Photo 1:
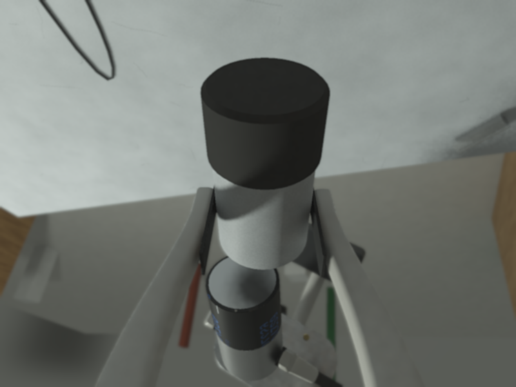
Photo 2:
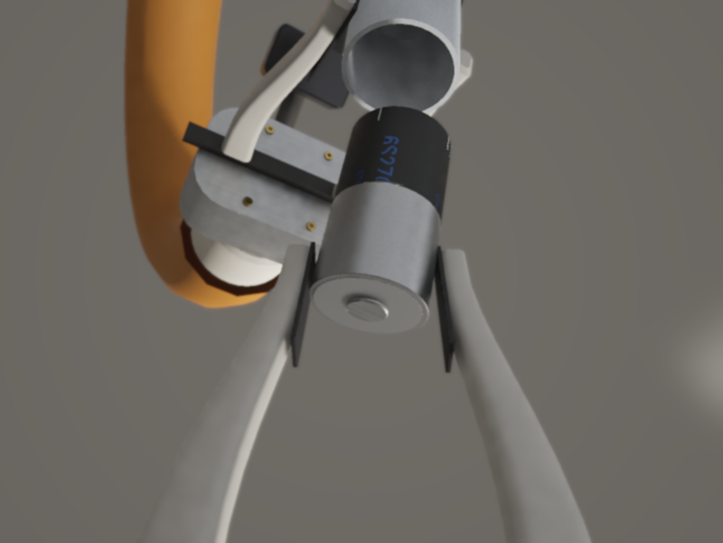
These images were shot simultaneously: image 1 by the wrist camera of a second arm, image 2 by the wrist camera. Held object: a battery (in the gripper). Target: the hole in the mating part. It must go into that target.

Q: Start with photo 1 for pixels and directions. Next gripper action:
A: Swing the battery's rear end 4 degrees left and 3 degrees away from the camera, pivoting on its tip. Shift the battery 9.3 mm right and 11.7 mm away from the camera. Then guide it straight in.
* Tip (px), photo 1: x=242, y=279
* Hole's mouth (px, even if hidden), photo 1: x=263, y=233
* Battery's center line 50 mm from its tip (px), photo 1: x=250, y=339
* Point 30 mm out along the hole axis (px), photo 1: x=262, y=274
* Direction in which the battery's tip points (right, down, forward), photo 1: [-0.06, -0.76, -0.64]
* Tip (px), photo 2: x=400, y=145
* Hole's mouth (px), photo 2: x=400, y=72
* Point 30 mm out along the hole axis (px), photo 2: x=393, y=139
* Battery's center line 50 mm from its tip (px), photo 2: x=374, y=273
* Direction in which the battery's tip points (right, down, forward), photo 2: [0.18, -0.83, 0.52]
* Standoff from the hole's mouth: 17.0 mm
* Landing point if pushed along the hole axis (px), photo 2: x=403, y=109
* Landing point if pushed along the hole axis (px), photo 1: x=241, y=255
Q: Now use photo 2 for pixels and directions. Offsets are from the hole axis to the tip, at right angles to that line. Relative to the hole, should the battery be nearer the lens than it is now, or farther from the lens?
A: Nearer
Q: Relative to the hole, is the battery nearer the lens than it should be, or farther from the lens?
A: Farther
